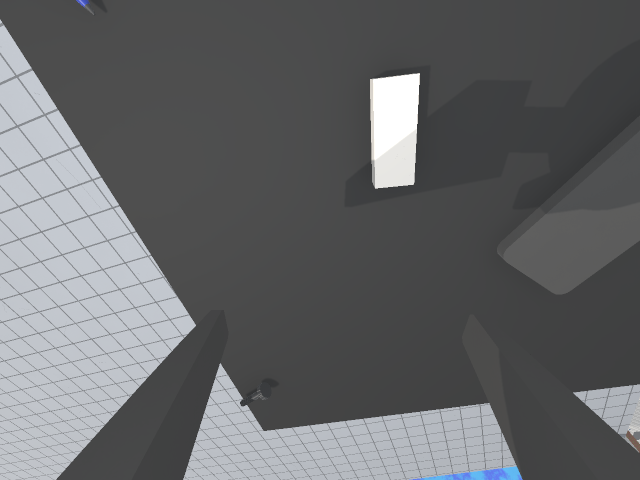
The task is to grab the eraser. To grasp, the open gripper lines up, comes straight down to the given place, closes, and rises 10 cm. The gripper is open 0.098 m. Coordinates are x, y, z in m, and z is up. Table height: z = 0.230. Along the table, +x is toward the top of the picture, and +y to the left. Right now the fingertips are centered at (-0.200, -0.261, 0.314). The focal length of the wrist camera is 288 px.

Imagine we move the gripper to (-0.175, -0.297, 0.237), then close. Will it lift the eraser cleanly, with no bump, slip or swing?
No.

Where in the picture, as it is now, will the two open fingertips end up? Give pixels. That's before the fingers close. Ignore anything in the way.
(316, 196) and (481, 198)

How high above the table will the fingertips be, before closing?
0.007 m
